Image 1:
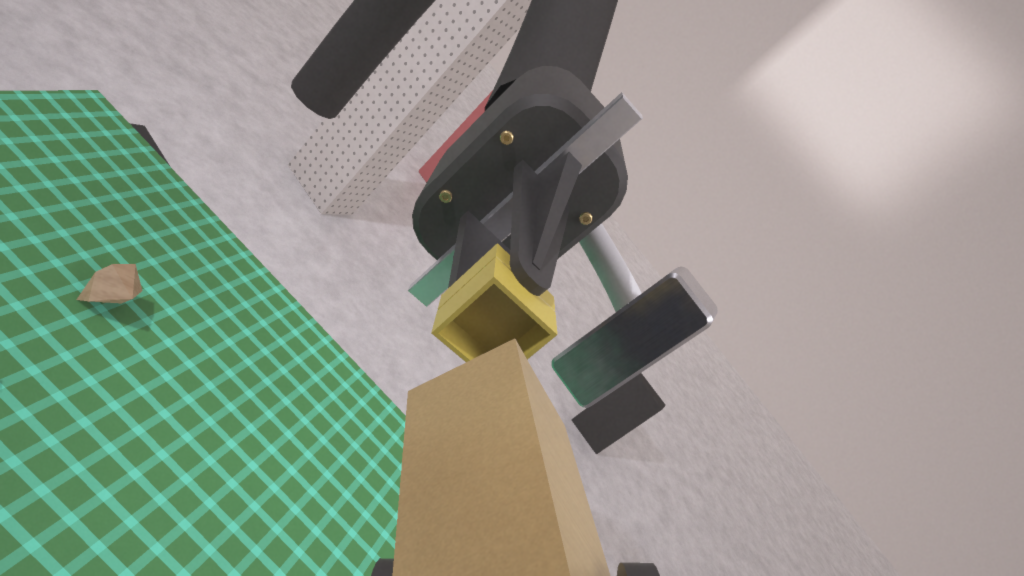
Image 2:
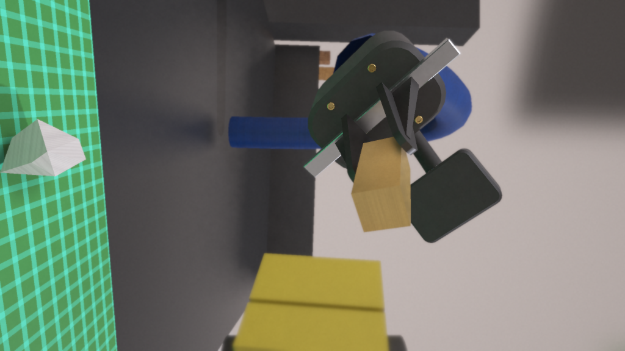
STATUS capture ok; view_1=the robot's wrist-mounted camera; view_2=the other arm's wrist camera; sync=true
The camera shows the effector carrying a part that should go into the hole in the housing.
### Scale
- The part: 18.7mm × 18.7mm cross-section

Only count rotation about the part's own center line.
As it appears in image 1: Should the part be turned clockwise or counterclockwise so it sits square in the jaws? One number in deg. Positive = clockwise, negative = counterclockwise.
27

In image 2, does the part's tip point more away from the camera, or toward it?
toward

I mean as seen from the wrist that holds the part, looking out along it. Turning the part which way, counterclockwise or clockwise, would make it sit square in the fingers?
clockwise

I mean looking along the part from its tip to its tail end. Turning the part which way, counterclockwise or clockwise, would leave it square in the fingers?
counterclockwise
